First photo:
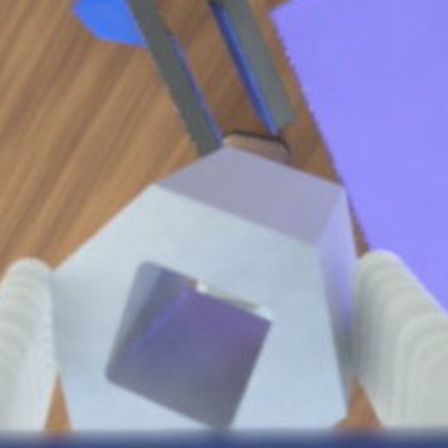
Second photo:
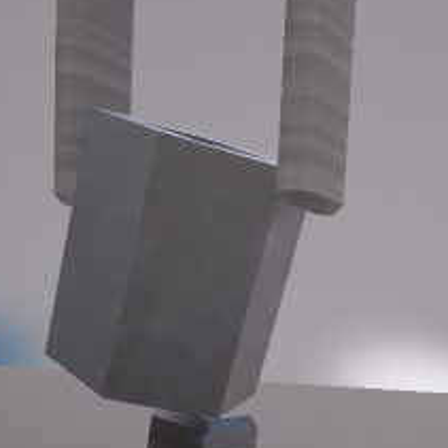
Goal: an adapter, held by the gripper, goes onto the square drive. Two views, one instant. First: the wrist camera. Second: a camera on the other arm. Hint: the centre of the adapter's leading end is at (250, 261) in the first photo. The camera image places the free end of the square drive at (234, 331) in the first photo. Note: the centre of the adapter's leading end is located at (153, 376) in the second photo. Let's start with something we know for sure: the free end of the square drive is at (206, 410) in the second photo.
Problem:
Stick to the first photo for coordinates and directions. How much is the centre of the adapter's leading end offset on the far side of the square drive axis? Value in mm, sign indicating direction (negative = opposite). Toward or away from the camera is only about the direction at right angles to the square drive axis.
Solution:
-12.4
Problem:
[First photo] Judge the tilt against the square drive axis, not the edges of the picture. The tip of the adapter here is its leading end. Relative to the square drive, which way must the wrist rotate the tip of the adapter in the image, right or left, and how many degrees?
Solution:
Left, 9 degrees
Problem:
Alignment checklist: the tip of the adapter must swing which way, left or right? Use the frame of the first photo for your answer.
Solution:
left
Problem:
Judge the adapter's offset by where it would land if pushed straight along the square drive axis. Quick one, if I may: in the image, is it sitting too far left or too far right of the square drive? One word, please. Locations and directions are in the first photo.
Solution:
right
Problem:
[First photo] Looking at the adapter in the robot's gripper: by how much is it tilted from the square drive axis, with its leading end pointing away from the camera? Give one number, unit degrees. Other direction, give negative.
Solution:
2
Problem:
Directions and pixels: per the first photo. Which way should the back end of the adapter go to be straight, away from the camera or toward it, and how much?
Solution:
Away from the camera, 2 degrees.
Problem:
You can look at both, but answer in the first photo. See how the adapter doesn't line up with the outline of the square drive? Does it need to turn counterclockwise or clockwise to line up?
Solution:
counterclockwise
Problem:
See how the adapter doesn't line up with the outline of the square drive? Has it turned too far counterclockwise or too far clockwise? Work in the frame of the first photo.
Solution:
clockwise
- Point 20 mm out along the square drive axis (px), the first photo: (227, 394)
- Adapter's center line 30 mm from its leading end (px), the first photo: (193, 335)
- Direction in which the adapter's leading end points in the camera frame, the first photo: [0.33, -0.21, 0.92]
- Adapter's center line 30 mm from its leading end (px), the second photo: (202, 168)
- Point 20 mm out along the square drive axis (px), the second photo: (223, 284)
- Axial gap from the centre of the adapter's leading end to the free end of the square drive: 5.9 mm
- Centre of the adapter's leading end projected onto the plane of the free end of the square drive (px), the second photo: (149, 415)
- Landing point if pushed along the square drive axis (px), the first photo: (251, 248)
